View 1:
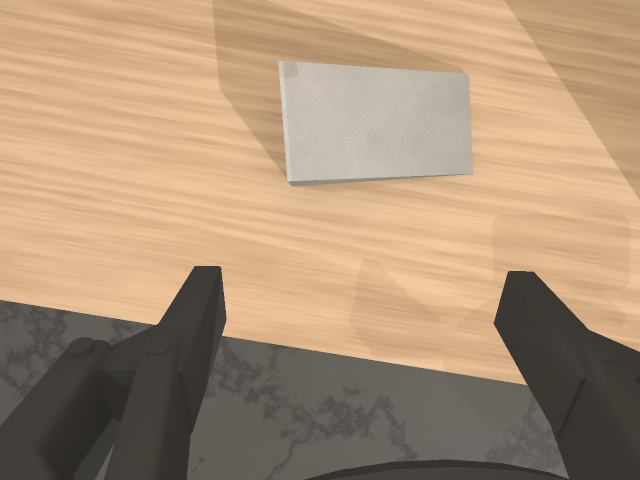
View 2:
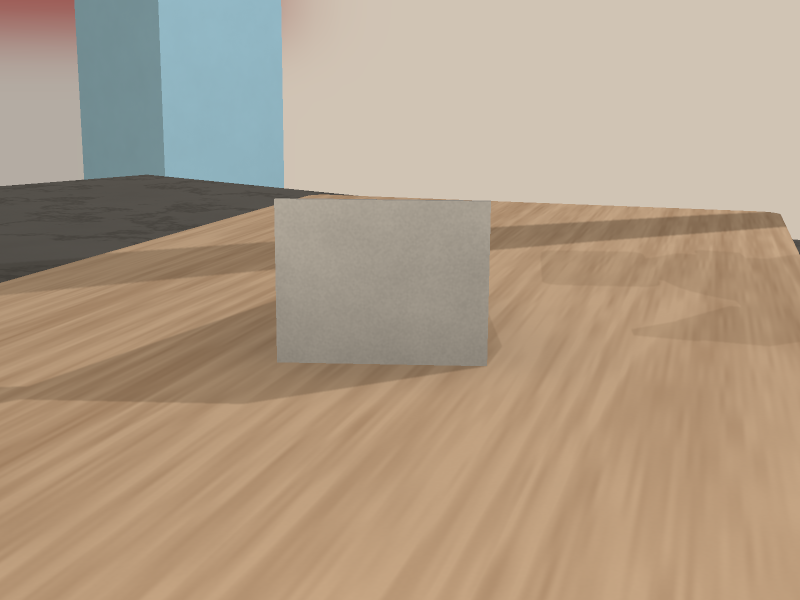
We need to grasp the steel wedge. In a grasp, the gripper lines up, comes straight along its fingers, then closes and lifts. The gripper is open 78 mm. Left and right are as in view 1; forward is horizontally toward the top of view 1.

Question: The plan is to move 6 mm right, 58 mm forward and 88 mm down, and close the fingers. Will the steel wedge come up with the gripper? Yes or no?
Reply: No
